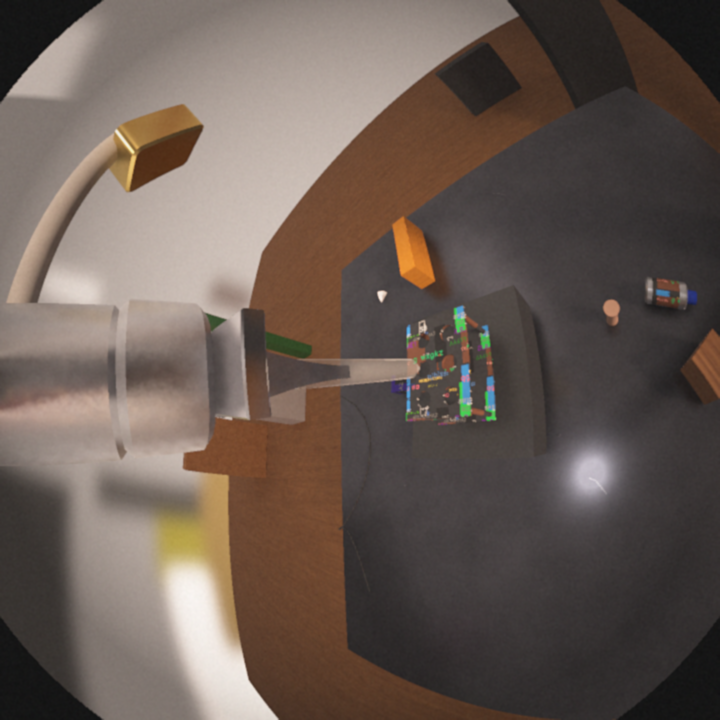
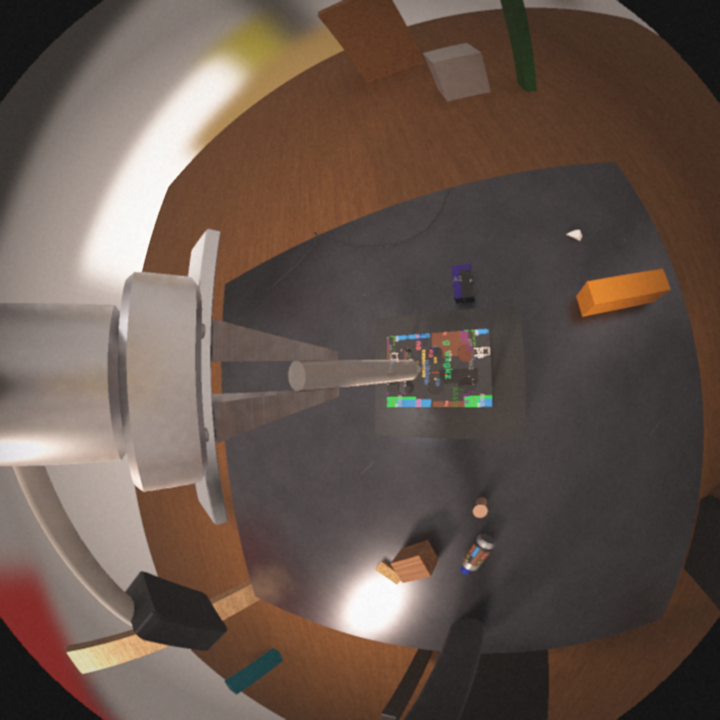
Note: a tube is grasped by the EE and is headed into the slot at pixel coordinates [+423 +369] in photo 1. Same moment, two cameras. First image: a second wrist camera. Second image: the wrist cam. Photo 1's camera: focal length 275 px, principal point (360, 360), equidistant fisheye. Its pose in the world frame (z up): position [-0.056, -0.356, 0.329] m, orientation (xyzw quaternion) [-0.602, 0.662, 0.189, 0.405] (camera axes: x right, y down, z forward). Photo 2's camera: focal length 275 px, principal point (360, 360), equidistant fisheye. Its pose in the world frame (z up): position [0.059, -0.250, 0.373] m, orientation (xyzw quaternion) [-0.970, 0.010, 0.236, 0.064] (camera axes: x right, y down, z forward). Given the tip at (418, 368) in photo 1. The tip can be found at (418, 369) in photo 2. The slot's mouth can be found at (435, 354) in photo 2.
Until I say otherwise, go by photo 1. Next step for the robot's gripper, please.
Swing the tube's rear end 11° toward the top of the picture and 12° to the far side, pivoting on its tip. Shift the tube 0.6 mm toward the top of the picture and 16.5 mm to the far side. Then guide it straight in.
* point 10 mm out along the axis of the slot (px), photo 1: (416, 366)
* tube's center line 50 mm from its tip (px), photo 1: (377, 370)
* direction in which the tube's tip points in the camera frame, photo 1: [0.68, 0.00, 0.74]
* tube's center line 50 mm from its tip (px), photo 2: (378, 371)
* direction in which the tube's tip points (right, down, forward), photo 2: [0.68, 0.00, 0.74]
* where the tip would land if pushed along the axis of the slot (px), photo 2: (426, 371)
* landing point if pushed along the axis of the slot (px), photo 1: (437, 374)
